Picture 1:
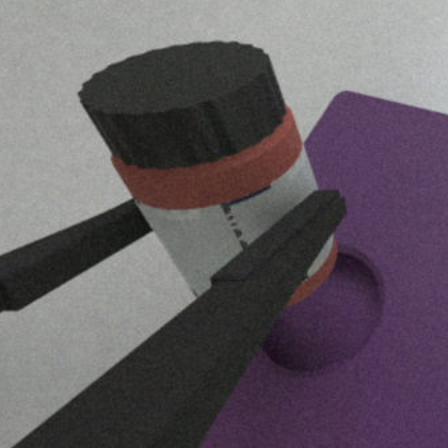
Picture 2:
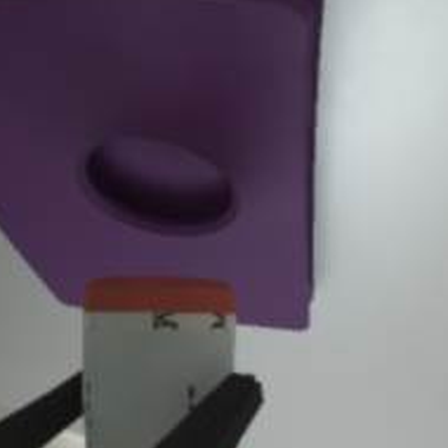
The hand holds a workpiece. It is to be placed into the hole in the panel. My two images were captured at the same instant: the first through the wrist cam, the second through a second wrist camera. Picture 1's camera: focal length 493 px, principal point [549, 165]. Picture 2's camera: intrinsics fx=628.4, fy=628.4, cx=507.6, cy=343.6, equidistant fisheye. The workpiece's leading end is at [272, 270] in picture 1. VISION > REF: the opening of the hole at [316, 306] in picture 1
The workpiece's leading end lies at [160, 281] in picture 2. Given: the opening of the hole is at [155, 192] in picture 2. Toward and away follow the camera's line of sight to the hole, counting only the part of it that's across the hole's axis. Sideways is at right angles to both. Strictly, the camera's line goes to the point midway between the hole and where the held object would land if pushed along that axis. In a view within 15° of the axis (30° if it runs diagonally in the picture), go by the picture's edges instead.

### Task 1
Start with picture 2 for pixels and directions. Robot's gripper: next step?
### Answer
Swing the workpiece's tail end 12 degrees left and 18 degrees toward the camera, pivoting on its leading end. Shift the workpiece 6 mm left. Then guide it straight in.
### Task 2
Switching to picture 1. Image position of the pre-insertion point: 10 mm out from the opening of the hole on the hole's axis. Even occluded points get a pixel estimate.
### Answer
[302, 296]
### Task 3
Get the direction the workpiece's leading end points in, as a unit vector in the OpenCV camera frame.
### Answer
[-0.02, 0.80, 0.60]
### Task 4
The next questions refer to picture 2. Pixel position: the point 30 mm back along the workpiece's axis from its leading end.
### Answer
[159, 423]
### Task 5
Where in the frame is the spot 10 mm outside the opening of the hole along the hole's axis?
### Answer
[144, 231]
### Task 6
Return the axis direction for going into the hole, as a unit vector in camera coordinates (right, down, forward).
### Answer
[0.01, -0.94, 0.35]
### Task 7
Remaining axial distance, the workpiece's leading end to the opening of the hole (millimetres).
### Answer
20 mm
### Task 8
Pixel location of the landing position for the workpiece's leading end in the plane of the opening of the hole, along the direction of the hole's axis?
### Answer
[181, 200]
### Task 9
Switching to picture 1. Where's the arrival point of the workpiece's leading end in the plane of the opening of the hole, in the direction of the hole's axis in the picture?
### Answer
[303, 293]
